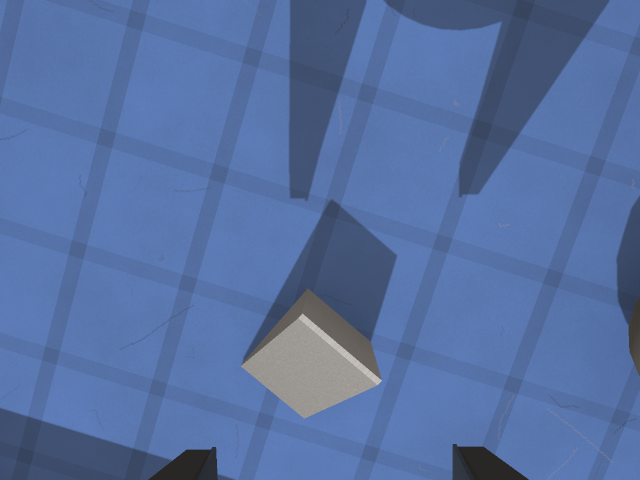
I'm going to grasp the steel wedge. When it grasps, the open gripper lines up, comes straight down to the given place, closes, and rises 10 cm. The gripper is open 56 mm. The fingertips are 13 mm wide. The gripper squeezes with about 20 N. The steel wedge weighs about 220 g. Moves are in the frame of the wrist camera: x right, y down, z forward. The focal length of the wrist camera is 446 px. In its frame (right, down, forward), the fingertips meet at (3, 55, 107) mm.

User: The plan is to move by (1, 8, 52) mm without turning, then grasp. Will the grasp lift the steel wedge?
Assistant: No.
